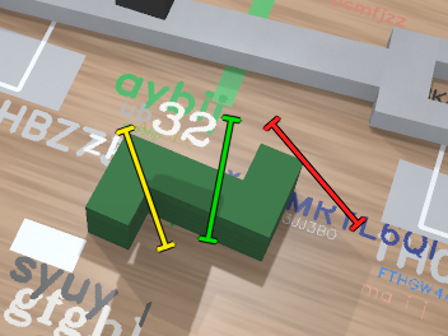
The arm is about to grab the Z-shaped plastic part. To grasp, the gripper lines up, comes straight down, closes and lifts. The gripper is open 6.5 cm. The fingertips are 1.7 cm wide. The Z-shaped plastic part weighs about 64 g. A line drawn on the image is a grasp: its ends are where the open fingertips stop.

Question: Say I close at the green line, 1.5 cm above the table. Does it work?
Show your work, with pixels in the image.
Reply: Open fingertips: (207, 239) and (231, 118)
Way in: clear.
The fingers overlap it by 1.3 cm from their tips.
Width at the pads: 2.1 cm
Once gripped, the pads press on it head-on.
Weight: about 64 g
Center of mass: (194, 197), 1.0 cm horizontally from the middle of where it's gripped
The pads can hold that.
Answer: Yes
